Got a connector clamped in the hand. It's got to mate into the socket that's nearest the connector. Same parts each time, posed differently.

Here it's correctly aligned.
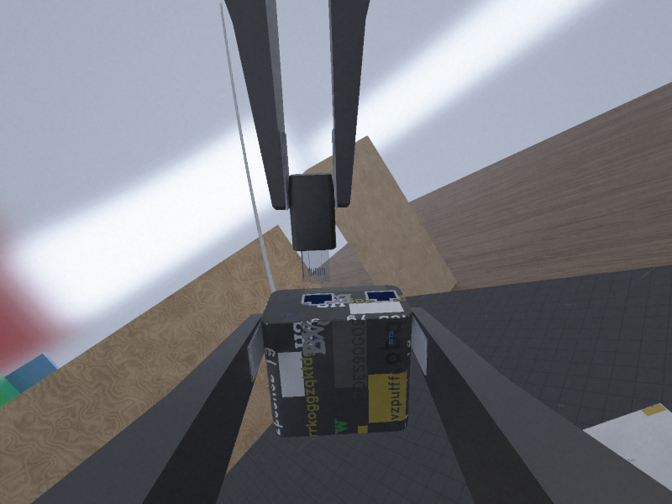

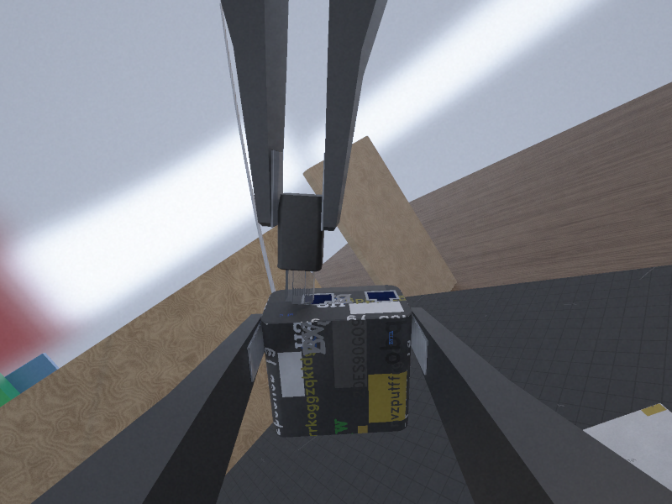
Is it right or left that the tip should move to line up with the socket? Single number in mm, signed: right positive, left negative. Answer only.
7.9
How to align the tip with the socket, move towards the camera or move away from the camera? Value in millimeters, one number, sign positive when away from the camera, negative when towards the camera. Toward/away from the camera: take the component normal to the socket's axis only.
3.7
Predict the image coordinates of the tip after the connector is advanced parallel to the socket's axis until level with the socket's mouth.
[300, 303]
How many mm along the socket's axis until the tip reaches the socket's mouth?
1.7 mm

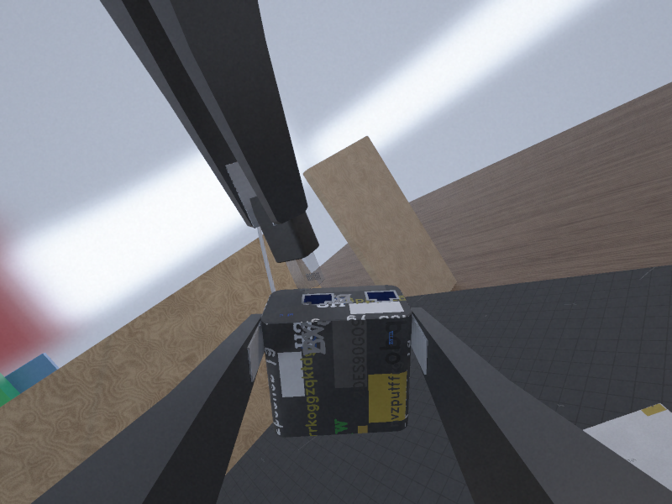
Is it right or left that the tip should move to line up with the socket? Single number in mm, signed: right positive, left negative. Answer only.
2.6
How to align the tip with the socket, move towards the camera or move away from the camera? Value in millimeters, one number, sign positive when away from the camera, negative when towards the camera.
-3.5
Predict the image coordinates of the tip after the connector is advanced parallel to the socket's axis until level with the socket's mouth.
[311, 295]
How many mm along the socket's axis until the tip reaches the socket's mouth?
5.3 mm

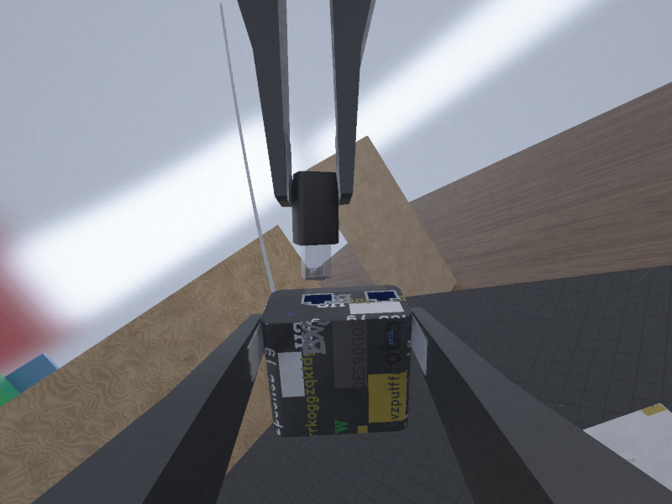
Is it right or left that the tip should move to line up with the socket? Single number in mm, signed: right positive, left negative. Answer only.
0.2
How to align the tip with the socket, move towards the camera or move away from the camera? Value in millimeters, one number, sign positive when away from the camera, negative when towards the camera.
0.0
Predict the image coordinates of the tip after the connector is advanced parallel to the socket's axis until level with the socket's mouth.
[317, 298]
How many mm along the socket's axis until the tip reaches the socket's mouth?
9.7 mm

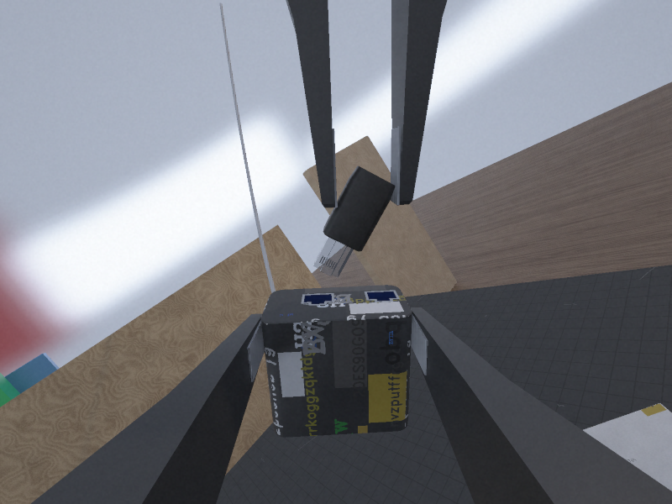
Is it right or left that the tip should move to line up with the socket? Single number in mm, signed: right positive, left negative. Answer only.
-4.2
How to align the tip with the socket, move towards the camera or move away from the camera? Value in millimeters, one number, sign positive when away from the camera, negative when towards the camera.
-0.1
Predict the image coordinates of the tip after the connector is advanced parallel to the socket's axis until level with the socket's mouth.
[327, 297]
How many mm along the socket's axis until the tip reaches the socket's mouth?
13.3 mm

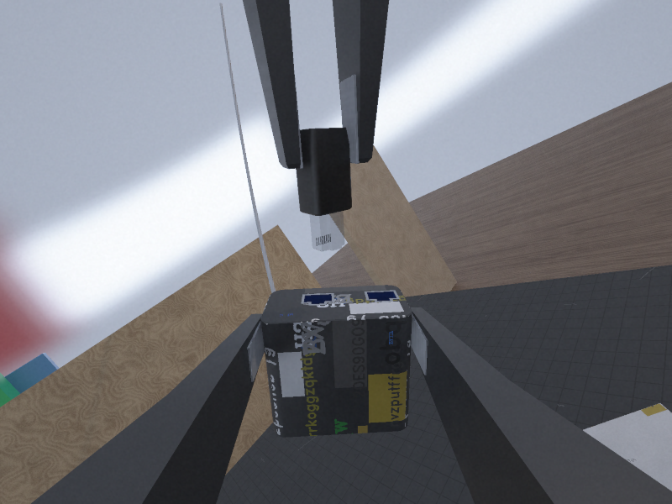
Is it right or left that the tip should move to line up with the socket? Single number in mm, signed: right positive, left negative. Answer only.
-5.7
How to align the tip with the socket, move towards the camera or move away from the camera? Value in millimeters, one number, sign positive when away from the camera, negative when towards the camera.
5.3
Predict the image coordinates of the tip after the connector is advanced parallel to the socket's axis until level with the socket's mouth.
[331, 302]
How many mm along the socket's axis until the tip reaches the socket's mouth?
25.1 mm

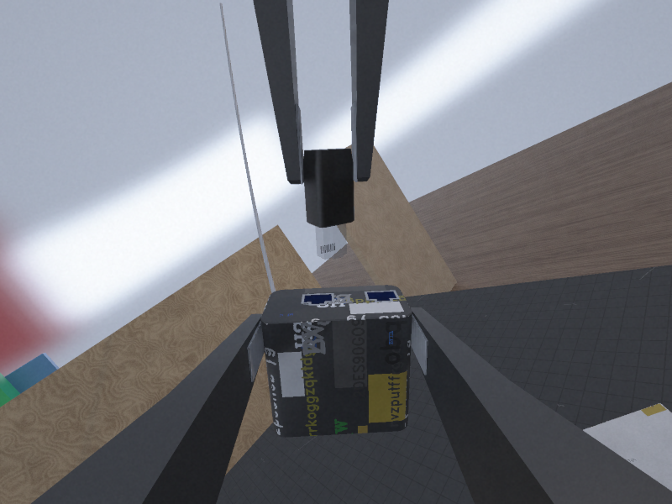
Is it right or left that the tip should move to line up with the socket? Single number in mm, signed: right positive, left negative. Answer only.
-7.2
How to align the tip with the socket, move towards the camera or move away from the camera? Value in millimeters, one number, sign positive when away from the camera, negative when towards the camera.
-4.8
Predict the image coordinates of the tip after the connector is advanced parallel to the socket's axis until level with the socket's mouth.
[333, 292]
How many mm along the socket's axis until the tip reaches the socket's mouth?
18.3 mm
